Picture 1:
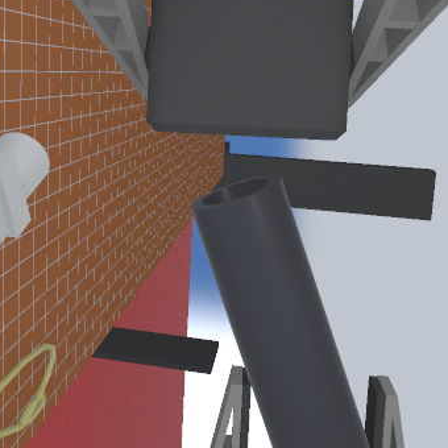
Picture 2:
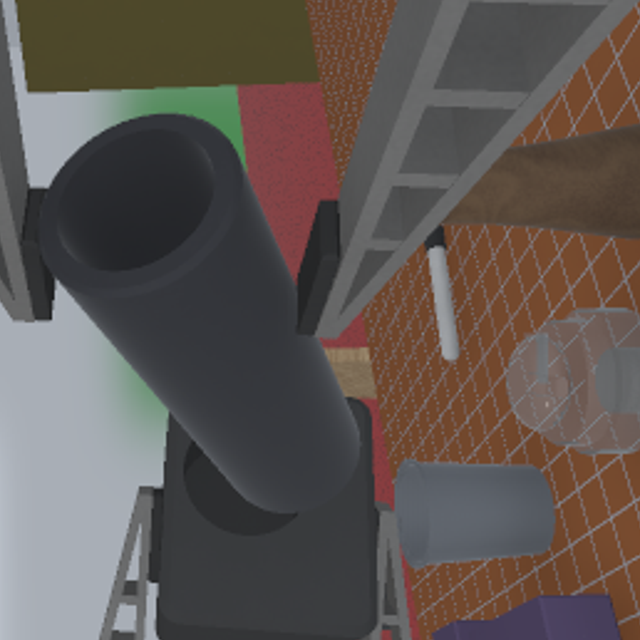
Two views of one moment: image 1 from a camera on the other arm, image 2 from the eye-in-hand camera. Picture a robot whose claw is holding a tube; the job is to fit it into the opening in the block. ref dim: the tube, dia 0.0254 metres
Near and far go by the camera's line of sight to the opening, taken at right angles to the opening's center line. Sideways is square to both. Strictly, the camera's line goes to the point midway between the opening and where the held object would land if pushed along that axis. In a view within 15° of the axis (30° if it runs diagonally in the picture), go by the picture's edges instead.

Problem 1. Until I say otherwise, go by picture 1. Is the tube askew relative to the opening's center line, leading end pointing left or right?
Left
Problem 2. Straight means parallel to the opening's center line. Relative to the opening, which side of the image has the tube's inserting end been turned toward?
Left
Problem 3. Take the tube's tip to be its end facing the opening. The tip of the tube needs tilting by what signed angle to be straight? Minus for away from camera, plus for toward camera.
-3°
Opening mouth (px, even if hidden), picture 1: [261, 131]
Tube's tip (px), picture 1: [235, 191]
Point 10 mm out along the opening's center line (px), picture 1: [259, 169]
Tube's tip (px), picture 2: [290, 447]
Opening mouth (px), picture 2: [247, 472]
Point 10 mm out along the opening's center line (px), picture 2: [252, 457]
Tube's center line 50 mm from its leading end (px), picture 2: [210, 320]
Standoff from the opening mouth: 16.3 mm
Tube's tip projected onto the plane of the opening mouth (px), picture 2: [277, 472]
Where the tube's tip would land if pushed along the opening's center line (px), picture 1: [238, 130]
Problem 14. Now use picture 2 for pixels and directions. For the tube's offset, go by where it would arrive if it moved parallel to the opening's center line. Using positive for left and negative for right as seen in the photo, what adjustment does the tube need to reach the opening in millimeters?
+5.6 mm
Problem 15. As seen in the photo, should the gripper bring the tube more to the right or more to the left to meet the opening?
It should bring it more to the left.
